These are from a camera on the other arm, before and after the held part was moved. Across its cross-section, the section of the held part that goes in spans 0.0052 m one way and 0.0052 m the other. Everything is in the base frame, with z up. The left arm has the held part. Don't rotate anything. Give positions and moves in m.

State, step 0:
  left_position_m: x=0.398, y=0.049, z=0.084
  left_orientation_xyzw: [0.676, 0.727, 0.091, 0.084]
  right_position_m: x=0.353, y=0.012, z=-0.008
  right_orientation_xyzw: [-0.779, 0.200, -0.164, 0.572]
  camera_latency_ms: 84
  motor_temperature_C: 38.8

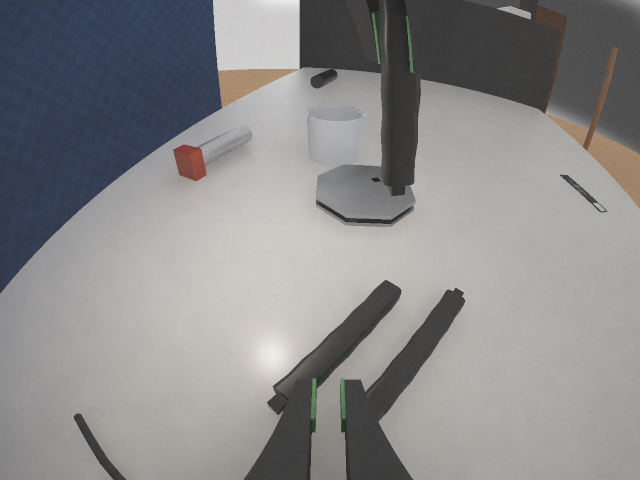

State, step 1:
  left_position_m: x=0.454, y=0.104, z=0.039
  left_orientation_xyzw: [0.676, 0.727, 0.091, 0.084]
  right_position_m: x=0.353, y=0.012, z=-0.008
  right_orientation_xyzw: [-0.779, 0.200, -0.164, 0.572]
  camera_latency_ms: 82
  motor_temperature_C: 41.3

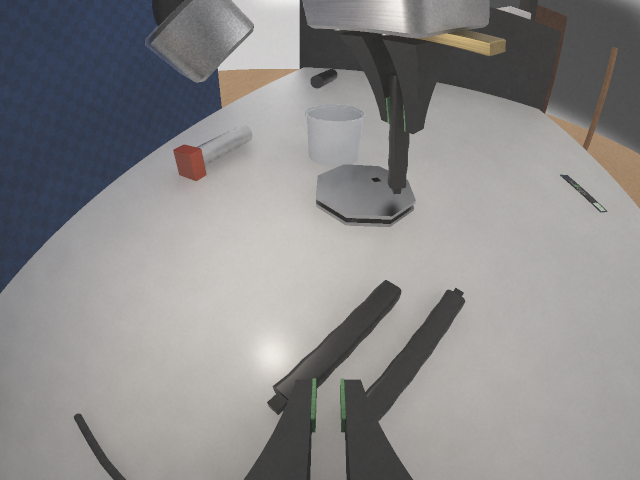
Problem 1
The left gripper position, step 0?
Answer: x=0.398, y=0.049, z=0.084
